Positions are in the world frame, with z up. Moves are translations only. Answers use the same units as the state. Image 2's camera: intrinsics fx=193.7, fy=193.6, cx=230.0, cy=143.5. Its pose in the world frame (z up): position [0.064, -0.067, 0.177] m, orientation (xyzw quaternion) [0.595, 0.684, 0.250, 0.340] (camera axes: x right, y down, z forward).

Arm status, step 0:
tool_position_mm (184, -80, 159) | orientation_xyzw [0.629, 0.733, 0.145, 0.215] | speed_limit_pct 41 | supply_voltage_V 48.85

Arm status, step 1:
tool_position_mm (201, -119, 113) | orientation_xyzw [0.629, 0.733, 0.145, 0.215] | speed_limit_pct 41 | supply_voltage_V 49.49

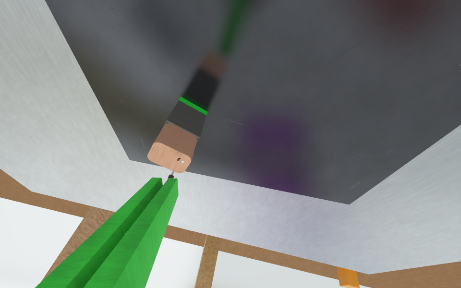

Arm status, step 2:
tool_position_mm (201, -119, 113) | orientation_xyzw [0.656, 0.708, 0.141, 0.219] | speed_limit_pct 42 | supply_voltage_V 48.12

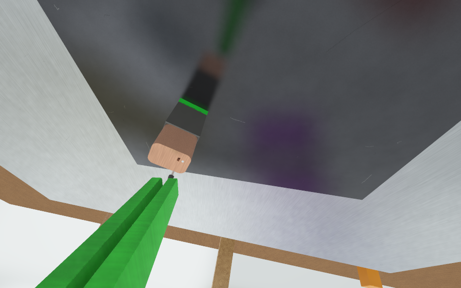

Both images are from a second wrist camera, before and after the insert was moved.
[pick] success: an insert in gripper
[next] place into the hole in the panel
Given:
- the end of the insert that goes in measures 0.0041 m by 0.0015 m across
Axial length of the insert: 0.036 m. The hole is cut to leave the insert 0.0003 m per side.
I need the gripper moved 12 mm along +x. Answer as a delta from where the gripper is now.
(12, 0, 0)
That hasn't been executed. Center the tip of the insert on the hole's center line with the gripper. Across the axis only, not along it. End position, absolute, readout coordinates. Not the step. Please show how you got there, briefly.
Now at (201, -119, 113)
Move by (-3, 1, -1)
x: 201 - 3 = 198
y: -119 + 1 = -118
z: 113 - 1 = 112
Answer: (198, -118, 112)
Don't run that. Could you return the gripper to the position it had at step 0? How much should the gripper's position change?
(-17, 39, 46)
